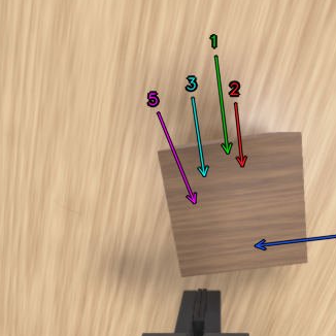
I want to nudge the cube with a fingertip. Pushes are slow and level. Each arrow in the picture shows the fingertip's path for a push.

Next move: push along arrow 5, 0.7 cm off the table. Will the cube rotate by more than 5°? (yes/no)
yes
